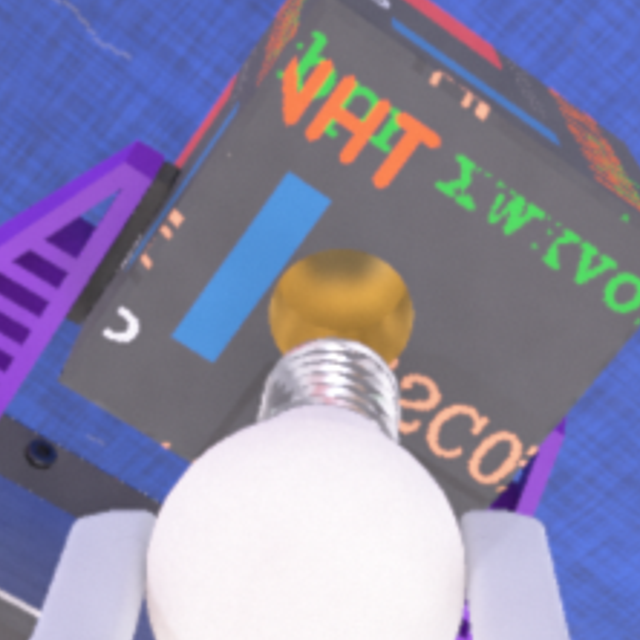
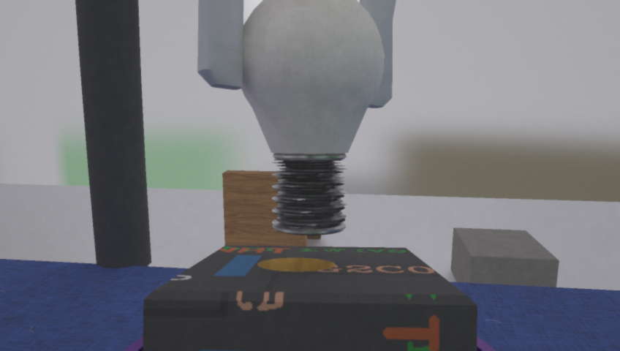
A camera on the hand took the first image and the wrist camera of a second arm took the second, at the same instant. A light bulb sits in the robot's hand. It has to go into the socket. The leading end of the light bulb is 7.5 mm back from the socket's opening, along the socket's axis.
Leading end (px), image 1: [333, 394]
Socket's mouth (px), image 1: [341, 316]
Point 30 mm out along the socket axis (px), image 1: [336, 450]
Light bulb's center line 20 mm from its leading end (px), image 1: [316, 506]
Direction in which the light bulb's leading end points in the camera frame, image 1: [0.06, -0.44, 0.90]
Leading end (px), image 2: [309, 228]
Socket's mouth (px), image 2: [296, 264]
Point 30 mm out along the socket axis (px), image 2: [298, 111]
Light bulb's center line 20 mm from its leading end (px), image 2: [309, 119]
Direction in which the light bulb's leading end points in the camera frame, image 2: [0.00, 1.00, 0.08]
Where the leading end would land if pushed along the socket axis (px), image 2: [308, 269]
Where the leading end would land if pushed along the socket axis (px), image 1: [334, 364]
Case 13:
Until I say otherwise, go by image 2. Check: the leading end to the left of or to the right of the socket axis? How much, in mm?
2 mm right
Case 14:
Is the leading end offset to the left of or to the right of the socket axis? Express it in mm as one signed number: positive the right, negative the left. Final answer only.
2
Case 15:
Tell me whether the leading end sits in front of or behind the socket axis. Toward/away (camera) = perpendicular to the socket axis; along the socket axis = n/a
In front
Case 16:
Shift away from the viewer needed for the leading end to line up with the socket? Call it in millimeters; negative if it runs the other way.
5
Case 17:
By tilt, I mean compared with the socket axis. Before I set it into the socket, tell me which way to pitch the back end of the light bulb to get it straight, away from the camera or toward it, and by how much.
Away from the camera by 5.3°
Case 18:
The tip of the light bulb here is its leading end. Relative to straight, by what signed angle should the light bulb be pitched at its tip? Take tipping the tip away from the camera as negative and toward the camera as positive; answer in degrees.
+5.3°
